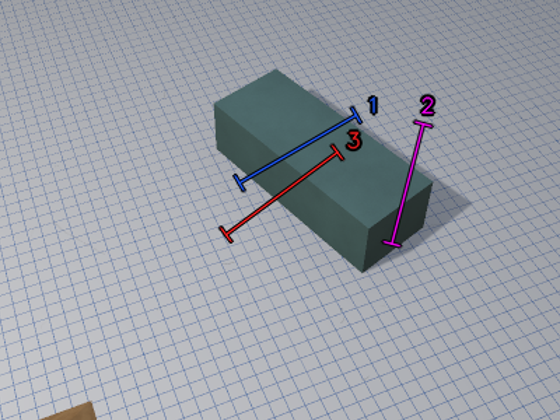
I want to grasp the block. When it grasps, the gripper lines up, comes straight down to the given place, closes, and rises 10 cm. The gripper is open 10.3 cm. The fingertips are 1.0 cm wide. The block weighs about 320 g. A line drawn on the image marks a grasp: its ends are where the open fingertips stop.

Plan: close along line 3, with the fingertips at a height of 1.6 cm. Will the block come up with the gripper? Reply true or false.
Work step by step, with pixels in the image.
Open fingertips: (226, 234) and (337, 152)
Way in: a finger hits the block at (346, 125).
Answer: false
